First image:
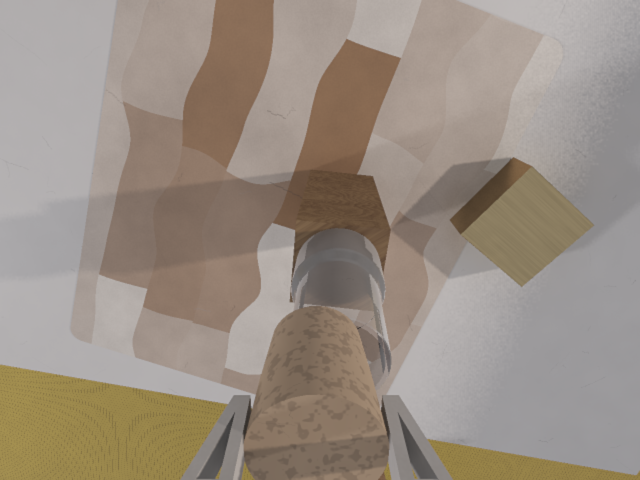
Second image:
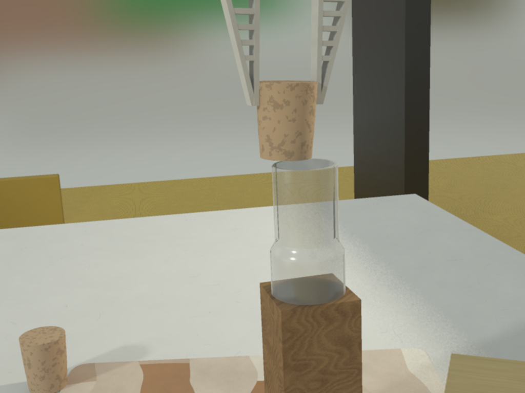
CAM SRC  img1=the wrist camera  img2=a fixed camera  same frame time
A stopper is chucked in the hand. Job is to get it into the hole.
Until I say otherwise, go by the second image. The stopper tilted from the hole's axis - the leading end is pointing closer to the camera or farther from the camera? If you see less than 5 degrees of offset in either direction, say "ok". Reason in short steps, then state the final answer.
If it were straight, the stopper would be seen about 80° from end-on
It's seen about 82° from end-on
Its tail end leans 82 - 80 = 2° farther from the camera, so its leading end points closer to the camera
=> ok
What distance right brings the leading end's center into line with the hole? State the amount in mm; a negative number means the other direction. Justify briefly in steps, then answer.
Leading end at (285, 157), hole at (304, 164)
Gap along the axis ≈ 2.8 mm
Pushed straight in, it lands at (286, 162)
Its miss has a component of 18.5 px left
Scale that way ≈ 2.01 px/mm
Offset = 18.5 / 2.01 = 9.2 mm
=> 9.2
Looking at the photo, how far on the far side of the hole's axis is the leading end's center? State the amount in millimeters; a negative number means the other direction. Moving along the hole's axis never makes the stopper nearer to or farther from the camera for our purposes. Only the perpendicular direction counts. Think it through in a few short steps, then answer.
The second image: leading end at (285, 157), hole at (304, 164)
The first image: leading end at (316, 344), hole at (337, 362)
Let g be the gap along the axis, d the offset away from the second image's camera, and s the offset to the right in the second image
s ≈ -9.2 mm
In the second image it looks 3.7 mm out along the axis: 0.98 g + 0.19 d = 3.7
In the first image it looks -5.0 mm out along the axis: 0.62 g - 0.72 d + 0.31 s = -5.0
Solving: g = 2.7 mm, d = 5.3 mm
=> 5.3
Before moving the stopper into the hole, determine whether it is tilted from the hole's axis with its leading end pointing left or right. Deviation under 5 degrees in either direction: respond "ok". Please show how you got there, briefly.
Leading end at (285, 157)
30 mm back along its center line: (286, 97)
If it were straight, that would be at (283, 97)
The difference has a component of 2.7 px right
At about 2.03 px/mm, that's 2.7 / 2.03 = 1.3 mm
Its tail end leans asin(1.3 / 30) = 2° that way, so its leading end points left
=> ok
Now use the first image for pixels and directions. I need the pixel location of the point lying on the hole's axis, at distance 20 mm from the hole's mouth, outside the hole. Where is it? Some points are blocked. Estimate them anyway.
(337, 412)
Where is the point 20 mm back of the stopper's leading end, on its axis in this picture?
(316, 393)
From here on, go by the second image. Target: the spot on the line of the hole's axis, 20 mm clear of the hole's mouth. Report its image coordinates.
(303, 123)
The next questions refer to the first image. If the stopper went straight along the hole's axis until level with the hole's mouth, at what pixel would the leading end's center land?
(316, 338)
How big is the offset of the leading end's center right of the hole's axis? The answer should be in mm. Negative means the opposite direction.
-6.7
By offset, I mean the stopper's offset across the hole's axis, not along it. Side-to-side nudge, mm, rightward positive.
6.7 mm
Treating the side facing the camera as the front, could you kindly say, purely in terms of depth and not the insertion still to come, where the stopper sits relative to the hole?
In front of it
